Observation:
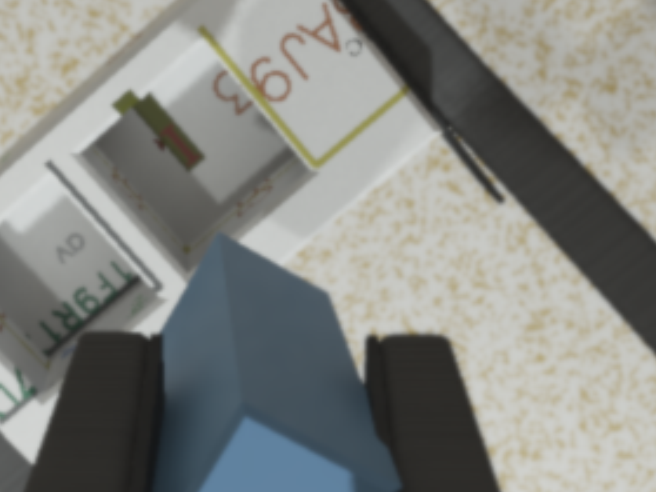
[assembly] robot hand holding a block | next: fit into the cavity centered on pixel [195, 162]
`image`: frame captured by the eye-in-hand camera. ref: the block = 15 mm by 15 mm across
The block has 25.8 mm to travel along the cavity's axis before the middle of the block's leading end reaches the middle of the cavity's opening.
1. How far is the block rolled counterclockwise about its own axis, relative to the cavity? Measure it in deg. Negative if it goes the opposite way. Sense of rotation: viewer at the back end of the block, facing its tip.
+19
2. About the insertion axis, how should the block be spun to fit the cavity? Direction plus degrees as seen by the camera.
CW 19°
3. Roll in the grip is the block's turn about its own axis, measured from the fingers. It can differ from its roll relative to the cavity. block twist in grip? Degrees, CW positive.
+30°
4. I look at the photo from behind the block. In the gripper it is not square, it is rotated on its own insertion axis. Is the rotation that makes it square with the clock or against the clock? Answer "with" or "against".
against
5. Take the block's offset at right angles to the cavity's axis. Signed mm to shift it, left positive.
4.9 mm
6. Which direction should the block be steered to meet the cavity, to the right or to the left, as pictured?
It should be steered to the left.
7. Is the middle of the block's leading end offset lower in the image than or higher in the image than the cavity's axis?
Lower
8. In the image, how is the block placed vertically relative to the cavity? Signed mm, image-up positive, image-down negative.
-13.1 mm
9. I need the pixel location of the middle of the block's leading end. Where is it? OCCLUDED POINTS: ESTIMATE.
(241, 313)
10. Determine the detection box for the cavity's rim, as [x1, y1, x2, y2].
[79, 44, 311, 275]
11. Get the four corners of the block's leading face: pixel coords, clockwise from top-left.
(220, 238), (319, 293), (261, 386), (164, 334)
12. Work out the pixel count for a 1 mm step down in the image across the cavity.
7.5
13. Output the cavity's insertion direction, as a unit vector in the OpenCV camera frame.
[-0.04, -0.34, 0.94]
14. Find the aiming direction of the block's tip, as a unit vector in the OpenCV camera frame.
[-0.04, -0.34, 0.94]
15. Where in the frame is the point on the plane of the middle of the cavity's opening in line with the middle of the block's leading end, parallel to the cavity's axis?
(232, 258)
